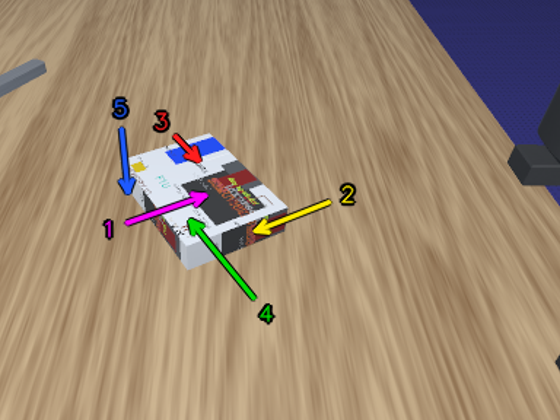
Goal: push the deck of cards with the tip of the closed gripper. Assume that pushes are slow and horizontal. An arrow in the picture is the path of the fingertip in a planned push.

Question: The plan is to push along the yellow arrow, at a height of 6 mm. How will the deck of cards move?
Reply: It slides, and turns clockwise by about 20° (seen from above).
